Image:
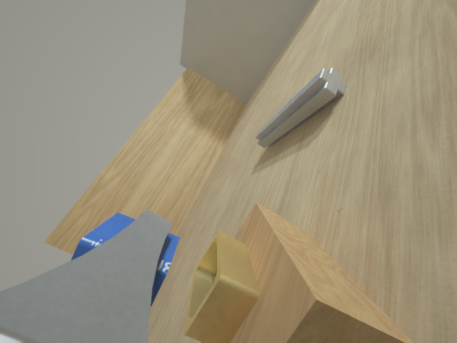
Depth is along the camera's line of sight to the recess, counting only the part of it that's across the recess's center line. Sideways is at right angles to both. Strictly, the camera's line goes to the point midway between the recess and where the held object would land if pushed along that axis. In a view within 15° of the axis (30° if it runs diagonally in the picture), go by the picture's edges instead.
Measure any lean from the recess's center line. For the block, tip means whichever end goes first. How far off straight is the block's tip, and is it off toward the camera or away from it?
2°, toward the camera

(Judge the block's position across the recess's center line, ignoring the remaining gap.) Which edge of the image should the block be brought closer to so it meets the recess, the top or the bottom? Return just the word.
top

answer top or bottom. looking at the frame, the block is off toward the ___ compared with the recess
bottom

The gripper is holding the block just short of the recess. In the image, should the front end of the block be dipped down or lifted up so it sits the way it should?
down

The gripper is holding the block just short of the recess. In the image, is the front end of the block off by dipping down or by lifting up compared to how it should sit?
up

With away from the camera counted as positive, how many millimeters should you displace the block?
5 mm
